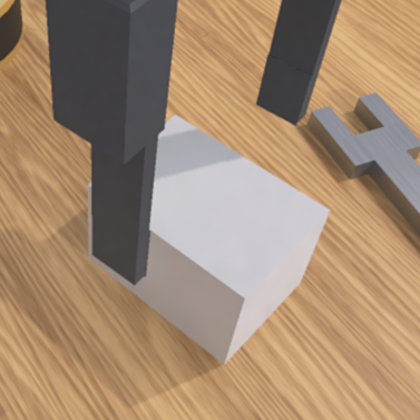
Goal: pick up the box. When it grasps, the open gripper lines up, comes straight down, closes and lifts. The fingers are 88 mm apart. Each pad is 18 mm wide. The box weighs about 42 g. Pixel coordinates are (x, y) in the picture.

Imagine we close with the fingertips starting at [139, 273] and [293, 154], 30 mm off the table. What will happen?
It's held firmly, and lifts cleanly.
